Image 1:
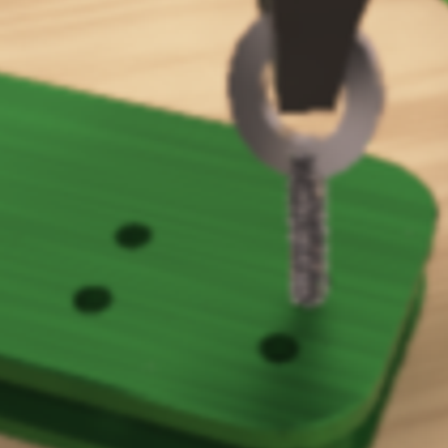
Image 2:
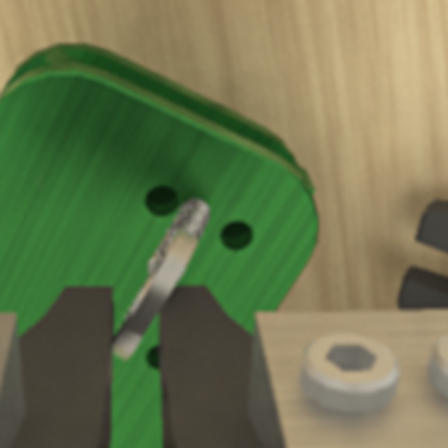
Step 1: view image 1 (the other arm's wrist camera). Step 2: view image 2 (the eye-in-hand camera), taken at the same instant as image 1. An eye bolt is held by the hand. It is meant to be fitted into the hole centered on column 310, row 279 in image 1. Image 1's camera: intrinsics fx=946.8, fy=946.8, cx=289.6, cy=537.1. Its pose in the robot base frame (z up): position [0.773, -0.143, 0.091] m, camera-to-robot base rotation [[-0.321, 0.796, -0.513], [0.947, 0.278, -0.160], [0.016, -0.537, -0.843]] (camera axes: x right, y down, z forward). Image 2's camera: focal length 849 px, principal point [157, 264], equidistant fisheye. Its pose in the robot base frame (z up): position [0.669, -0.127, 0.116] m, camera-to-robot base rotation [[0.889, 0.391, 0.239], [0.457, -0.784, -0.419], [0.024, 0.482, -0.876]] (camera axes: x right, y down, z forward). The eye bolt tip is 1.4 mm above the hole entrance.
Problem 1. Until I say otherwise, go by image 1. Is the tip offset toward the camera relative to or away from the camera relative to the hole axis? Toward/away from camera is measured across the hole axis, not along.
Toward
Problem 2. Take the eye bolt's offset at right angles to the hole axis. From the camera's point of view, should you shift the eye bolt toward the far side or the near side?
The far side
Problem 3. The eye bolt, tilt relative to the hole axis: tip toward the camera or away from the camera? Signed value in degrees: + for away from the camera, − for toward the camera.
-16.1
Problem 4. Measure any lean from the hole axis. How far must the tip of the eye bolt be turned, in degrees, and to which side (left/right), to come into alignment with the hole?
3.0 degrees, left
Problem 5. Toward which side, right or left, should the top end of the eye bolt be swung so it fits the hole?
right
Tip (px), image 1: [308, 297]
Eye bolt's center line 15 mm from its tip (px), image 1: [306, 160]
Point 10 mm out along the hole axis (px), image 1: [314, 207]
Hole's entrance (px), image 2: [162, 201]
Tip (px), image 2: [195, 212]
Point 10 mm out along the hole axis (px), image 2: [164, 235]
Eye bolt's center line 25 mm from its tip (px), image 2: [143, 310]
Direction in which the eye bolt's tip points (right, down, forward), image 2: [0.26, -0.47, 0.85]
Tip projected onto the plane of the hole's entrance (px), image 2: [195, 208]
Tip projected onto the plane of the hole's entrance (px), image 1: [308, 307]
